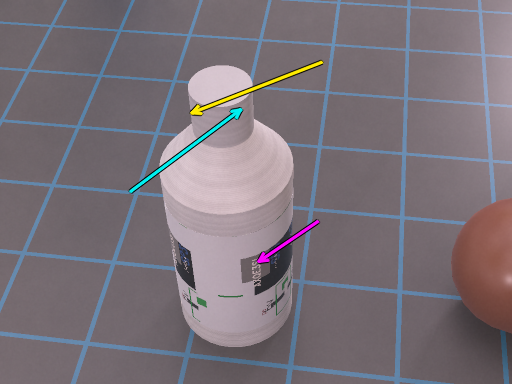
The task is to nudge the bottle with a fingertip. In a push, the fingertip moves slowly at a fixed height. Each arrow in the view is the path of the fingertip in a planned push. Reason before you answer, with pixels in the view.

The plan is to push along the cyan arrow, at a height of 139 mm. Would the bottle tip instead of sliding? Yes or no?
Center of mass: [231, 226]
Path: [130, 191] to [240, 109]
The push is 139 mm up, and the edge of the base is 32 mm past the center of mass.
Tipping takes table friction over about 0.2, and most tables have more.
Answer: Yes
